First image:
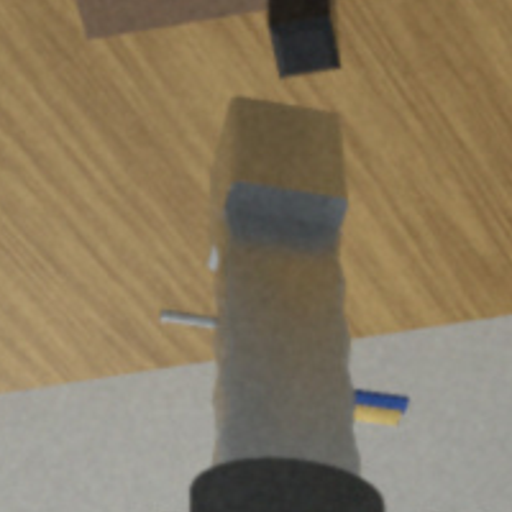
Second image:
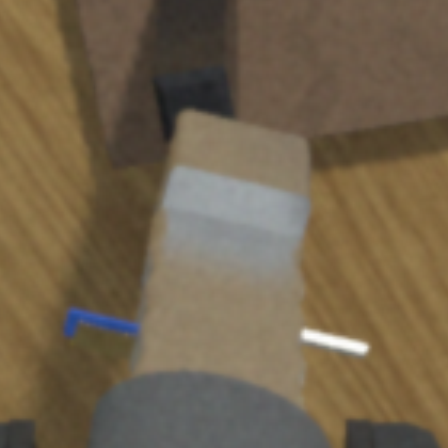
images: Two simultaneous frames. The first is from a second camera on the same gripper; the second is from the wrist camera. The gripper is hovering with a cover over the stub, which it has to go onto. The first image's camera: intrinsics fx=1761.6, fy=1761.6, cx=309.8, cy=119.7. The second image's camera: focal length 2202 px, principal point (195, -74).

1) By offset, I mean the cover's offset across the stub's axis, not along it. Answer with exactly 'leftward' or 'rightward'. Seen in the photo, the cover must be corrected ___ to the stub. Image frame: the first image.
rightward
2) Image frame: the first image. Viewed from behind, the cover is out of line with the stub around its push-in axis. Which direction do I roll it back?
Counterclockwise
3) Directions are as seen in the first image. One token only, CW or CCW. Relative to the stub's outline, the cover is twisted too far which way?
CW
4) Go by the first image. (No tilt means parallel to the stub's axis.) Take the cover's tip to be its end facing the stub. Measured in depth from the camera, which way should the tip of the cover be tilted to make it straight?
Away from the camera
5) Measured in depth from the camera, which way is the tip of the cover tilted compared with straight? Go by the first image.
Toward the camera
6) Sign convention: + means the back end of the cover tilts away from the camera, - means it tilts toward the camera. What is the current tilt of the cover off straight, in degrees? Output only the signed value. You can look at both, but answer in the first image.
+4.2
